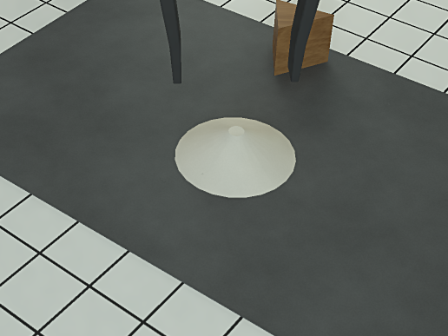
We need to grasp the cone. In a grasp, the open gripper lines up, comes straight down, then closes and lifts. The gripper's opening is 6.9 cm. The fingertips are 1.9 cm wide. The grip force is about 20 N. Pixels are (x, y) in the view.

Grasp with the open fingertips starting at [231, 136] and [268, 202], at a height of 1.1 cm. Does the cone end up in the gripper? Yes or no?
No
